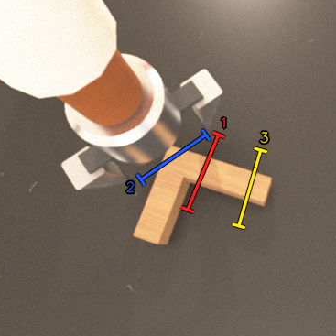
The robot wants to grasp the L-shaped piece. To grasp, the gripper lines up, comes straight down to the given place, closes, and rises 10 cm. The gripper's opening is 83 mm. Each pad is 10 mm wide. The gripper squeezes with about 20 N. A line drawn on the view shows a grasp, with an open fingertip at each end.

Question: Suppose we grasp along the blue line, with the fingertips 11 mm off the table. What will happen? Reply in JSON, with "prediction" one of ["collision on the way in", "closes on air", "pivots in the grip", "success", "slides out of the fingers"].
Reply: {"prediction": "slides out of the fingers"}
